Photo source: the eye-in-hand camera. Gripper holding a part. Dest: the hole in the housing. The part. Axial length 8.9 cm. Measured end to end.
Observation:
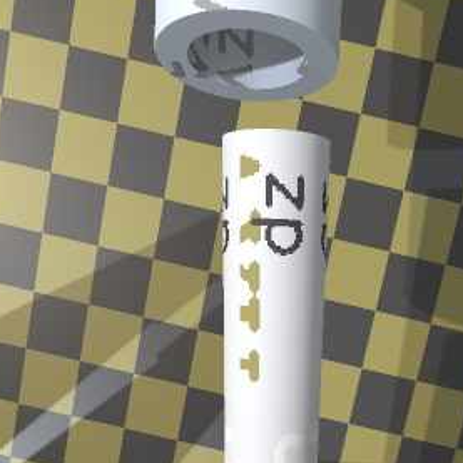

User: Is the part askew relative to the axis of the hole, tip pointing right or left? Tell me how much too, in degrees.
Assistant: Left, 1 degree
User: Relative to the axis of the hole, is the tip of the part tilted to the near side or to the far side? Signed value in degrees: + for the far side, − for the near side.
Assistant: -9
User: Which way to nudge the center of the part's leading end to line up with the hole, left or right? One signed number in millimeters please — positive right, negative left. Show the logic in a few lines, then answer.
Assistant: Tip at (276, 140), hole at (247, 61)
Gap along the axis ≈ 7.4 mm
Pushed straight in, it lands at (279, 66)
Its miss has a component of 31.5 px right
Scale that way ≈ 9.31 px/mm
Offset = 31.5 / 9.31 = 3.4 mm
Answer: -3.4
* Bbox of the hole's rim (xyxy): [187, 28, 307, 88]
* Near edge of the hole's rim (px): (247, 29)
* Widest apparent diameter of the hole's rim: 121 px
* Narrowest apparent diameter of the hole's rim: 59 px
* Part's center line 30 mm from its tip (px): (272, 413)
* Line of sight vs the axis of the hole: 66 degrees
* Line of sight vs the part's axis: 80 degrees
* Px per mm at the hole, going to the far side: 4.6
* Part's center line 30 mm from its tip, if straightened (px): (267, 416)
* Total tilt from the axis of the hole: 10 degrees
